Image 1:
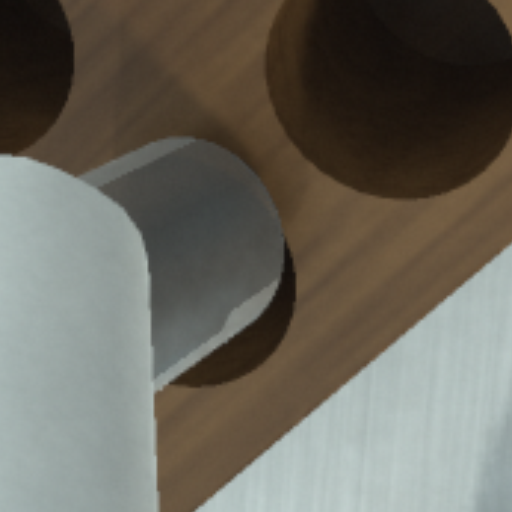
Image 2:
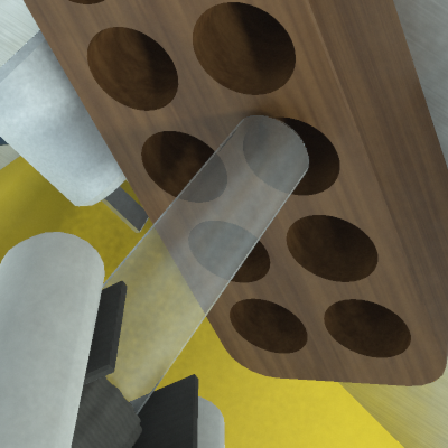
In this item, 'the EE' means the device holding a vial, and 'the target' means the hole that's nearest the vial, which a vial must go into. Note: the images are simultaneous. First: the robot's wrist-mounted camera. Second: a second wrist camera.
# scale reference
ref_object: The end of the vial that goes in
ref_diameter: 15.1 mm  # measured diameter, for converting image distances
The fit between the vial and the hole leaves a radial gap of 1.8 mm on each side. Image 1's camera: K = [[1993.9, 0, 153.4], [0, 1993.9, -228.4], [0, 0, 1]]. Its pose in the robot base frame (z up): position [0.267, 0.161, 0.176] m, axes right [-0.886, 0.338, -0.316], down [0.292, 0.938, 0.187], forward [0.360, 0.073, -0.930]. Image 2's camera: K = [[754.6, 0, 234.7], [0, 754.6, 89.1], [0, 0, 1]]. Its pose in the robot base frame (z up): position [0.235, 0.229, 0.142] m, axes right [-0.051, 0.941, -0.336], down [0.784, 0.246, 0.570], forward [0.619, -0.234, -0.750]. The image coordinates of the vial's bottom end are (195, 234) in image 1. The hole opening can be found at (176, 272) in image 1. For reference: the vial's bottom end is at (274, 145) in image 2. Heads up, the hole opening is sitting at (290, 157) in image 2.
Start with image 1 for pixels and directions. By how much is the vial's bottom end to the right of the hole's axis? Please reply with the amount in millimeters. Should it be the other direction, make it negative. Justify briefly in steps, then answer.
Tip at (195, 234), hole at (176, 272)
Gap along the axis ≈ 1.5 mm
Pushed straight in, it lands at (201, 227)
Its miss has a component of 24.5 px right
Scale that way ≈ 12.69 px/mm
Offset = 24.5 / 12.69 = 1.9 mm
So: +1.9

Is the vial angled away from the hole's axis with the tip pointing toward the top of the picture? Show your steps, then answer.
Tip at (195, 234)
10 mm back along its center line: (137, 269)
If it were straight, that would be at (153, 292)
The difference has a component of 19.5 px toward the top of the picture
At about 13.23 px/mm, that's 19.5 / 13.23 = 1.5 mm
Its tail end leans asin(1.5 / 10) = 9° that way, so its tip points toward the bottom of the picture
So: No

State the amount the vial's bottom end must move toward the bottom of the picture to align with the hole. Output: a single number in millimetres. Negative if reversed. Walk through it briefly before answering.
Tip at (195, 234), hole at (176, 272)
Gap along the axis ≈ 1.5 mm
Pushed straight in, it lands at (201, 227)
Its miss has a component of 48.7 px toward the top of the picture
Scale that way ≈ 12.29 px/mm
Offset = 48.7 / 12.29 = 4.0 mm
So: +4.0

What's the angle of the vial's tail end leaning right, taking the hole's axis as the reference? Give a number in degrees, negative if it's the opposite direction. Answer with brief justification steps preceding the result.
Tip at (195, 234)
10 mm back along its center line: (137, 269)
If it were straight, that would be at (153, 292)
The difference has a component of 17.0 px left
At about 13.62 px/mm, that's 17.0 / 13.62 = 1.2 mm
Its tail end leans asin(1.2 / 10) = 7° that way, so its tip points right
So: -7
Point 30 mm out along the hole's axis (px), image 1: (29, 474)
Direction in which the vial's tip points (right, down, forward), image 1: [0.43, -0.03, 0.90]
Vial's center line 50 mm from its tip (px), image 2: (105, 365)
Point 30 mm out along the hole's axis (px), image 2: (236, 280)
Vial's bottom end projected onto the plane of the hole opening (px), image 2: (276, 140)
